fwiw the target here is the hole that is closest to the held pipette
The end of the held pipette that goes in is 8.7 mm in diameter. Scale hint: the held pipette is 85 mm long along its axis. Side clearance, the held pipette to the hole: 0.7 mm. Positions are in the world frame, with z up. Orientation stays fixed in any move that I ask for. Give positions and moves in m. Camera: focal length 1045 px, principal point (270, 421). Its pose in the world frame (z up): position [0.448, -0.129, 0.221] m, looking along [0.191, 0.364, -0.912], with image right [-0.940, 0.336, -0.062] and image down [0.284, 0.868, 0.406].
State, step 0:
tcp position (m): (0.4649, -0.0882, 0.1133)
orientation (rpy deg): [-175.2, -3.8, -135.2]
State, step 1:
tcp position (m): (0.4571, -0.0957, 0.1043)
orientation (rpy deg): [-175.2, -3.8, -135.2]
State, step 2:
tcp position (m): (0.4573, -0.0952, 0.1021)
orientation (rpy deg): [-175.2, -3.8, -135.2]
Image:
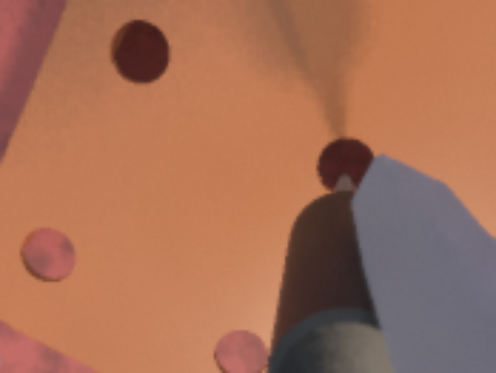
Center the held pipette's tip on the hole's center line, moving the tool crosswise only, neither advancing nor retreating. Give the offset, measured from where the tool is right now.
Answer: (-0.0004, -0.0002, 0.0000)
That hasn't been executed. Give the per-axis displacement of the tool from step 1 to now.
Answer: (0.0002, 0.0005, -0.0022)
